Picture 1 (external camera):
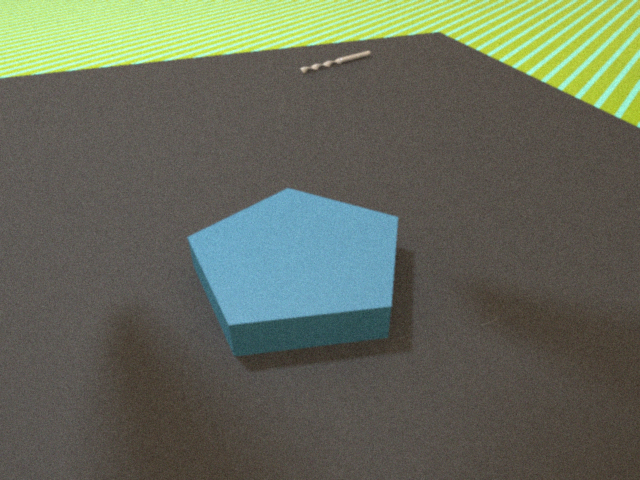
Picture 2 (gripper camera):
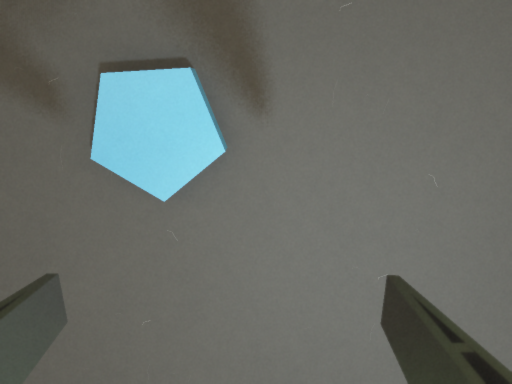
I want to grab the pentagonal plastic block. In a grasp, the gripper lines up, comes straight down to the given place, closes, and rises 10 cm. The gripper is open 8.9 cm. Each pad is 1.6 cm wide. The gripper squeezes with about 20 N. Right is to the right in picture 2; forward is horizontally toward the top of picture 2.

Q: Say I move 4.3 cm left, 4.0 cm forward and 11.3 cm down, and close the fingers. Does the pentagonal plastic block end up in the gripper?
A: Yes.

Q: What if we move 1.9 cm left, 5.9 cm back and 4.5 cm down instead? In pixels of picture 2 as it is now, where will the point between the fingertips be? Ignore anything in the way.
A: [193, 351]

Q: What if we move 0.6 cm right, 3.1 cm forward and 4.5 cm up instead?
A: [229, 303]
